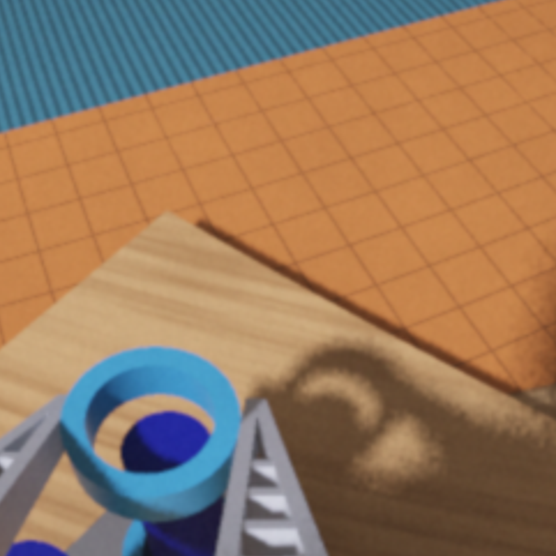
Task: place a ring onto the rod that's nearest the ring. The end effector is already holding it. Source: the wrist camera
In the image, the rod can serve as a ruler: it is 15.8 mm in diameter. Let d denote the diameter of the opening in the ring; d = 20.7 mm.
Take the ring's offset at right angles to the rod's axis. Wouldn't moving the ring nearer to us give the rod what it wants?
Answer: No
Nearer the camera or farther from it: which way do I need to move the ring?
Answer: Farther from it.
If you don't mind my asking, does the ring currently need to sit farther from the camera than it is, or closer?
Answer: farther
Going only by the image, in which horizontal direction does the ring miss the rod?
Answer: Leftward
